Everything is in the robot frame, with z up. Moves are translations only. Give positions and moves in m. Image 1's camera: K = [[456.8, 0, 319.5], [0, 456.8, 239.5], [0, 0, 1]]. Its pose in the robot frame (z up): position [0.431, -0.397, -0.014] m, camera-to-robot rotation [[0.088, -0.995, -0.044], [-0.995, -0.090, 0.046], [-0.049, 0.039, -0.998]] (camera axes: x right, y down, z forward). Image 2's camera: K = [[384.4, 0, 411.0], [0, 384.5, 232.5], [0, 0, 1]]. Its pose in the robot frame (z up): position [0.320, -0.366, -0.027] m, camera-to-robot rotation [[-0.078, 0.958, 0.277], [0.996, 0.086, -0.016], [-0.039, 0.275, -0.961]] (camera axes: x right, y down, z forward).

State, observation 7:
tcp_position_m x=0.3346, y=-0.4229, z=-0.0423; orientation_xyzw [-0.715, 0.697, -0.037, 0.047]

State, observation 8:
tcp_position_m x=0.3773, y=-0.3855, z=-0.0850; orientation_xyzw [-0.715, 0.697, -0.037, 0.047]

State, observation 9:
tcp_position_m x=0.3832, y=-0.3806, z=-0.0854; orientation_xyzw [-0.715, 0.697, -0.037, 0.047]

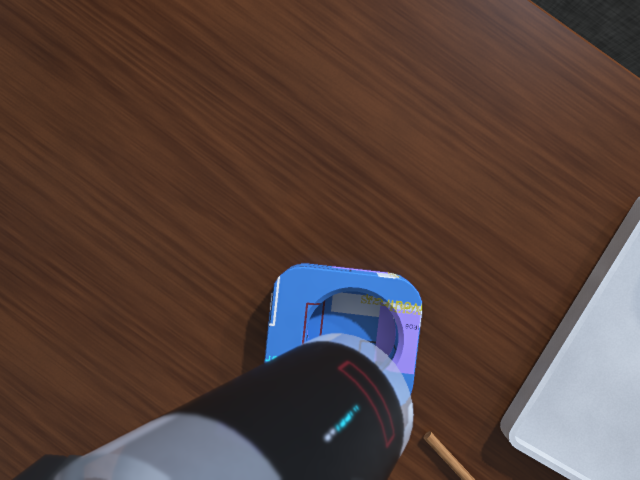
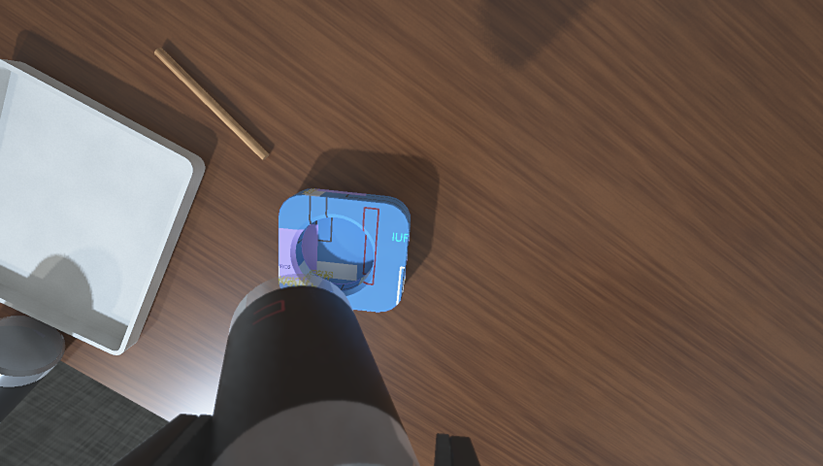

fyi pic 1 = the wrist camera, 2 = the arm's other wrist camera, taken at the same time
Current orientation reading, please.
[-0.715, 0.697, -0.037, 0.047]

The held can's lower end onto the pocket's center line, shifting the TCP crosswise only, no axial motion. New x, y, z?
x=0.3835, y=-0.3836, z=-0.0854

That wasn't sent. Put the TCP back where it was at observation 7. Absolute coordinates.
x=0.3346, y=-0.4229, z=-0.0423

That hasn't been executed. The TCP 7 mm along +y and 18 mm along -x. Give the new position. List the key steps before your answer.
Now at x=0.3832, y=-0.3806, z=-0.0854
Move by x=-0.0180, y=0.0070, z=0.0000
x: 0.3832 - 0.0180 = 0.3652
y: -0.3806 + 0.0070 = -0.3736
z: -0.0854 + 0.0000 = -0.0854
=> x=0.3652, y=-0.3736, z=-0.0854
